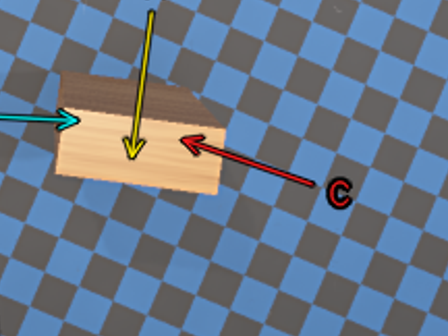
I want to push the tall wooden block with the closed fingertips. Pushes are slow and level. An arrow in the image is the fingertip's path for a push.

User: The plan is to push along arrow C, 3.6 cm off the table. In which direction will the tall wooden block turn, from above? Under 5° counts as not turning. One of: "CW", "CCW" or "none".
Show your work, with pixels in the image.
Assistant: The push goes from [312, 184] to [183, 140].
In the image, it goes mostly left.
The center of mass is at [129, 125].
The push's line passes through the center of mass.
Pushing left, through the center of mass, slides it with almost no turn.
Answer: none
